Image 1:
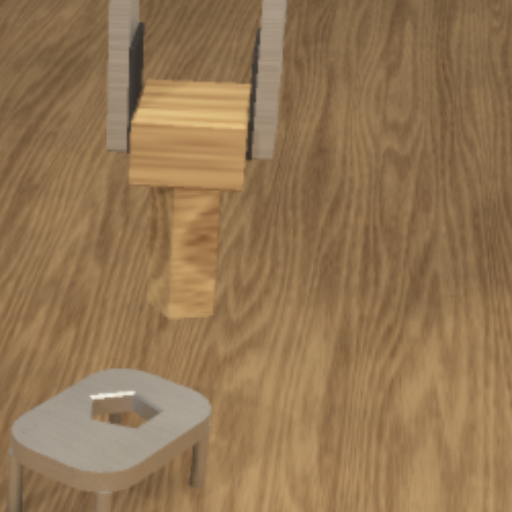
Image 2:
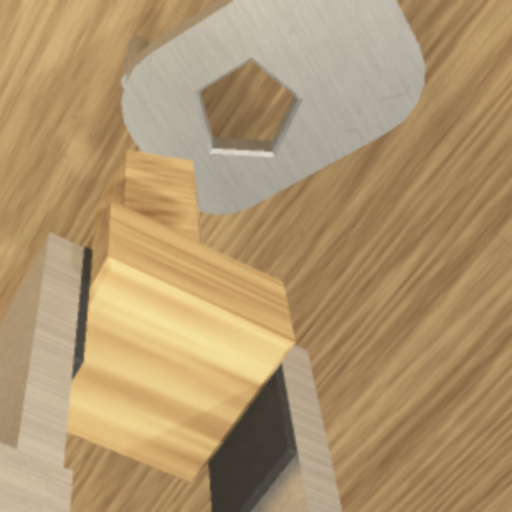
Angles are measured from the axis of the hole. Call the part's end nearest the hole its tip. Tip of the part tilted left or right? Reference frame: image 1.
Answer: Right
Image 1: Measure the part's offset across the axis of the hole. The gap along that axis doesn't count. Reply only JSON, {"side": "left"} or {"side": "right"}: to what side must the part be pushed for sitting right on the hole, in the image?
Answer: {"side": "left"}
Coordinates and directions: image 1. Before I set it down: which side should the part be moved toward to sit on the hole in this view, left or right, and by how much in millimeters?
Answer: Left, 16.6 millimeters
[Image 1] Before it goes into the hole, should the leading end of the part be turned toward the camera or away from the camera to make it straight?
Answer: toward
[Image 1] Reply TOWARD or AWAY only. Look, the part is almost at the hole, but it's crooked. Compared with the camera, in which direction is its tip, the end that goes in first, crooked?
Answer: AWAY
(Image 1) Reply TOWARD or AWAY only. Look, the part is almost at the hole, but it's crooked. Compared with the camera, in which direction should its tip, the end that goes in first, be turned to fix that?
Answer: TOWARD
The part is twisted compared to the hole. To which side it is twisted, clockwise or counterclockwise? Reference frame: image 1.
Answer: Counterclockwise
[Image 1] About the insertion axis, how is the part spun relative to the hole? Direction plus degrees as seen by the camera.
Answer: CCW 29°
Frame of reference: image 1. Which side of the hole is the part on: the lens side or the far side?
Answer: the far side
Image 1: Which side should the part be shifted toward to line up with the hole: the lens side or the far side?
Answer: the lens side
